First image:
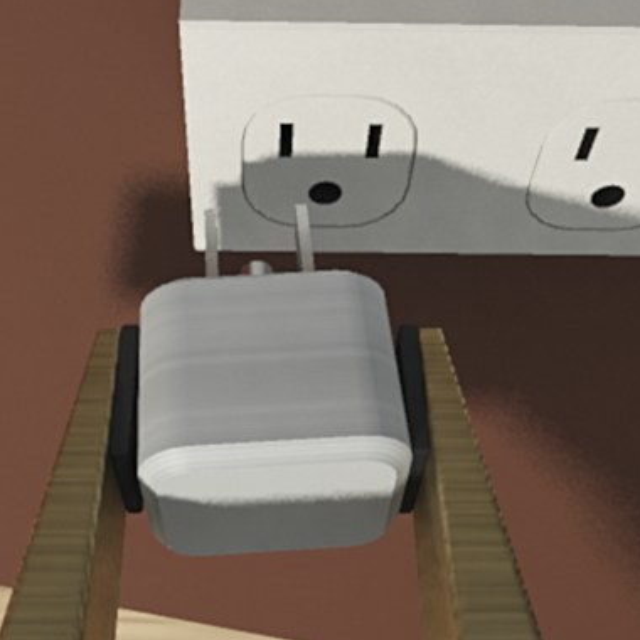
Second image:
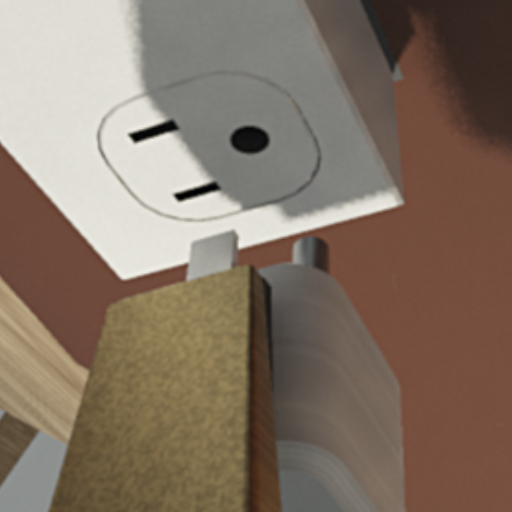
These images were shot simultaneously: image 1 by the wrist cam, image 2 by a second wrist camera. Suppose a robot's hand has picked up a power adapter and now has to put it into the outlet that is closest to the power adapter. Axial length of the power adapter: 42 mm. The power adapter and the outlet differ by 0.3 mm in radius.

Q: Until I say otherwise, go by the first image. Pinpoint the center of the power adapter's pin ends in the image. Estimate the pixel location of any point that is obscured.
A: (255, 243)
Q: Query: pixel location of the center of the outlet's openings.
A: (327, 166)
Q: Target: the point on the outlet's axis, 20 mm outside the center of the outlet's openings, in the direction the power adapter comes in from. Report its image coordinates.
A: (332, 271)
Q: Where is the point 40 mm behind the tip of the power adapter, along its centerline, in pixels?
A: (275, 495)
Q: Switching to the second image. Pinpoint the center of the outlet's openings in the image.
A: (209, 152)
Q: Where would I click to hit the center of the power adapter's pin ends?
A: (270, 257)
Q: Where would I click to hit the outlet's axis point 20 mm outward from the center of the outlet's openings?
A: (203, 270)
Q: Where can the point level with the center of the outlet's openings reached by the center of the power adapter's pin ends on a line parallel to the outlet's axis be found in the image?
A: (271, 192)
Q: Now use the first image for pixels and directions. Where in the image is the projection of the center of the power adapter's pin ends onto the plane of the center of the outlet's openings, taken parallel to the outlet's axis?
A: (256, 185)
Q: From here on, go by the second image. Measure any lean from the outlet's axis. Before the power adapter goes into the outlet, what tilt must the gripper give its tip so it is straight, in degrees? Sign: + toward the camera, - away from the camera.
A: +3°
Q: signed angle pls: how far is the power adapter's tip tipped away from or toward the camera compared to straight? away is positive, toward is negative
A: +3°
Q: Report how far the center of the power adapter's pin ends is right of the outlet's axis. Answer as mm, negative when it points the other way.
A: 9
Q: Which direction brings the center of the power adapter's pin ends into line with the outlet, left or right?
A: left
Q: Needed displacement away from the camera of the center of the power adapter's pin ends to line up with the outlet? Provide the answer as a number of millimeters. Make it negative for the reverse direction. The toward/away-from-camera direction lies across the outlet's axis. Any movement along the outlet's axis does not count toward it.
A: -8
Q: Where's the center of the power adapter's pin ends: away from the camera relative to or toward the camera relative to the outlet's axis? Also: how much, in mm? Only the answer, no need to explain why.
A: away, 8 mm
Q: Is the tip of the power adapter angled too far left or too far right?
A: Too far right
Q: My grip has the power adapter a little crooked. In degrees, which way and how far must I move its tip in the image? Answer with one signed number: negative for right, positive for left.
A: 2°
